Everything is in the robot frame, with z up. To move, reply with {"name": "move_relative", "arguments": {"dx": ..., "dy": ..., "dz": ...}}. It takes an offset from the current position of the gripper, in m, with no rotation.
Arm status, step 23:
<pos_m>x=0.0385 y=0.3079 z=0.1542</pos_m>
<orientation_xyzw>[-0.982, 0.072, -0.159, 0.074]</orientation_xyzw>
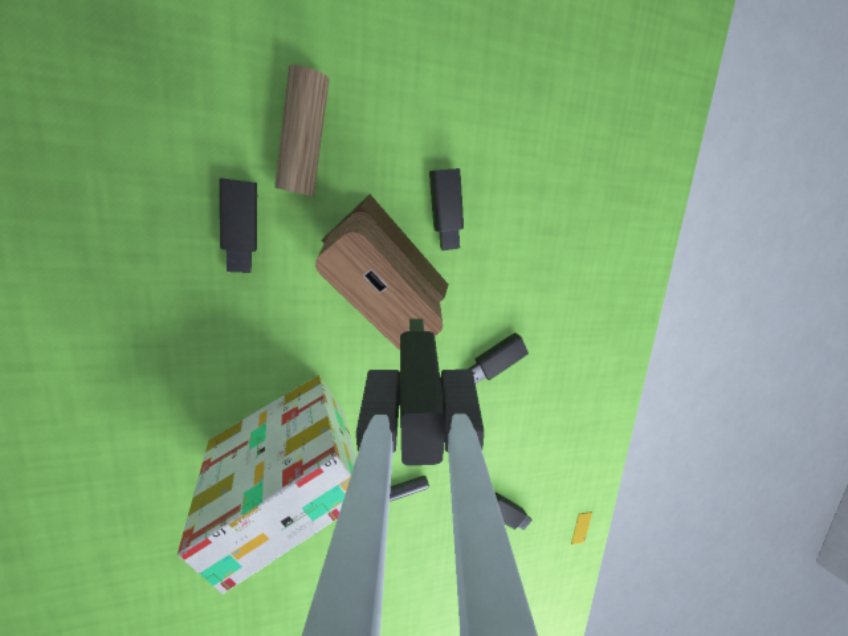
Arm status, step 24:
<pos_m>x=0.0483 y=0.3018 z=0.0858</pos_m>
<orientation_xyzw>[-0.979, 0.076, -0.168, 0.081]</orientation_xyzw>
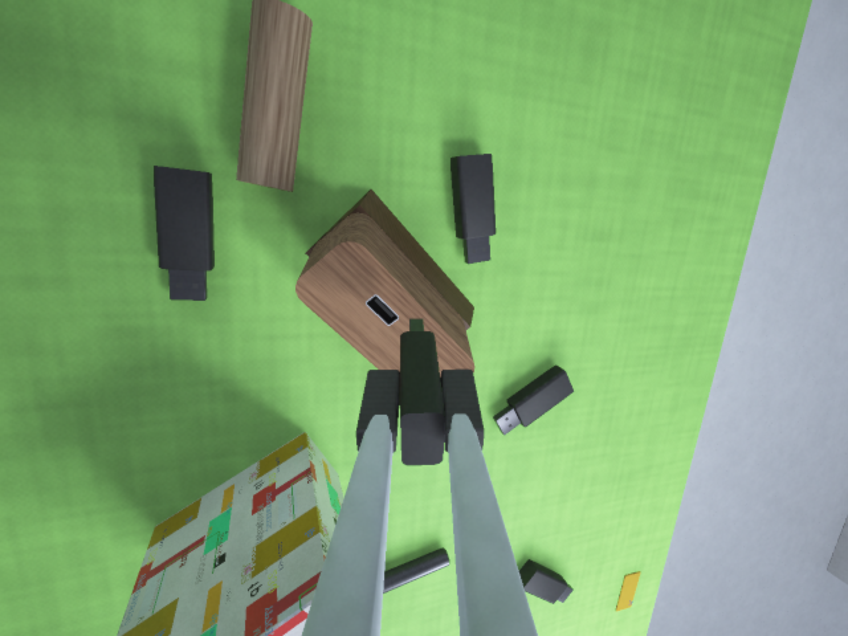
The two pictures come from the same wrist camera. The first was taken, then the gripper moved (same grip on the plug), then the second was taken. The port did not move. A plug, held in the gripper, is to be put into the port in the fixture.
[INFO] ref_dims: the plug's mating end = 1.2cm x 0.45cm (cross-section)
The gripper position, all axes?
x=0.0483 y=0.3018 z=0.0858
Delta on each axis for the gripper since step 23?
x=0.0098 y=-0.0061 z=-0.0684
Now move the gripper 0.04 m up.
{"name": "move_relative", "arguments": {"dx": 0.0000, "dy": 0.0000, "dz": 0.0400}}
